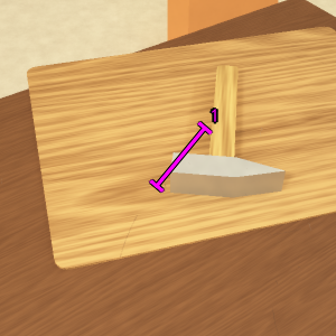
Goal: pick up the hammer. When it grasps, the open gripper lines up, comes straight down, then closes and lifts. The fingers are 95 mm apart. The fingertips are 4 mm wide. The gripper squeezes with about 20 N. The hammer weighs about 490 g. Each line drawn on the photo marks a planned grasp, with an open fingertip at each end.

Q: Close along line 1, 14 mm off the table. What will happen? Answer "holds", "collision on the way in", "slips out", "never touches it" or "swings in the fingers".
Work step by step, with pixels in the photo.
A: Open fingertips: (156, 185) and (204, 127)
Way in: clear.
The fingers overlap it by 12 mm from their tips.
They meet a corner or a slope.
That's too steep for friction to hold.
Answer: slips out
